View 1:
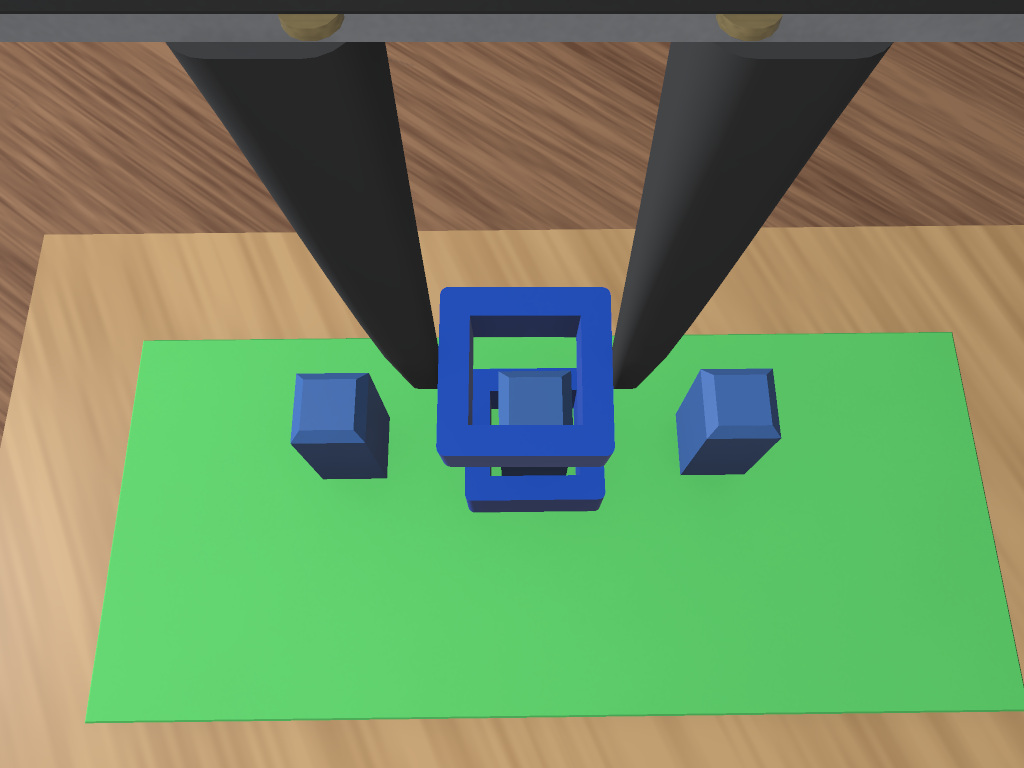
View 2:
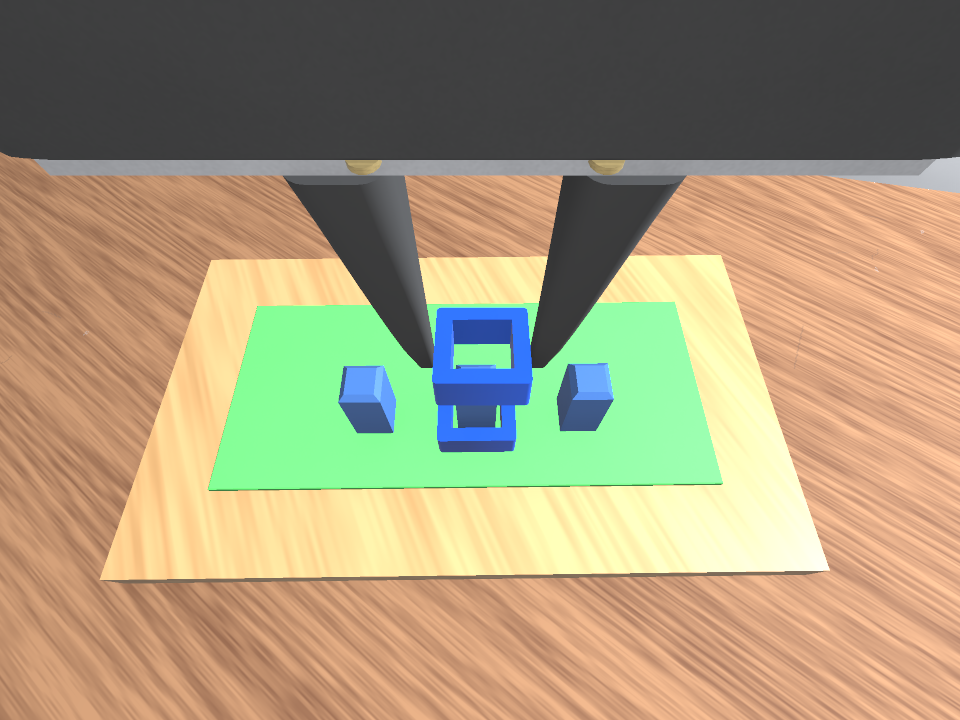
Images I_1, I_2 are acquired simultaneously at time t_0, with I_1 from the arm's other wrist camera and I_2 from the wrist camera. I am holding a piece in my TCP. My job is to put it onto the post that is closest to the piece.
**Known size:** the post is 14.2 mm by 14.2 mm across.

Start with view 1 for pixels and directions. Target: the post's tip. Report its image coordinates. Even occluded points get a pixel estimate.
[535, 402]
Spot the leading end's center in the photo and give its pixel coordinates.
[524, 387]
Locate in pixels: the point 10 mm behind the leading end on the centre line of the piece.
[525, 373]
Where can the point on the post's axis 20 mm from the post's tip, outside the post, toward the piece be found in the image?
[537, 364]
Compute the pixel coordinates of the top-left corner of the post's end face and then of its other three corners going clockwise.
[508, 377], [561, 376], [563, 427], [509, 428]
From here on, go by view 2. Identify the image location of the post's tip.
[476, 379]
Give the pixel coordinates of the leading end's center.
[482, 367]
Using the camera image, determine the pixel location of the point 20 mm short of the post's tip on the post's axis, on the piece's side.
[475, 349]
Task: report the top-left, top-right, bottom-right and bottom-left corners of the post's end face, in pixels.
[461, 366], [490, 366], [491, 393], [460, 393]
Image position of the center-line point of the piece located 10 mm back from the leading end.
[482, 348]
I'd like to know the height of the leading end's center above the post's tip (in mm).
8.8
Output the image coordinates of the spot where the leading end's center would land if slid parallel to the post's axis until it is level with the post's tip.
[482, 379]
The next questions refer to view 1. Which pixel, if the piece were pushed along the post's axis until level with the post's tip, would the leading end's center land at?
[524, 402]
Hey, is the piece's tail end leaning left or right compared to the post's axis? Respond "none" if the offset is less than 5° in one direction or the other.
none
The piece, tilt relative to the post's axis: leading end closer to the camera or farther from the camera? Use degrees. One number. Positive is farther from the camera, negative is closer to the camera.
6
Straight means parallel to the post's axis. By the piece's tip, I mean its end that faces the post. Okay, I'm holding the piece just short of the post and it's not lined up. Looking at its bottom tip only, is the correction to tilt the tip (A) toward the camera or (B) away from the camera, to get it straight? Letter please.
A
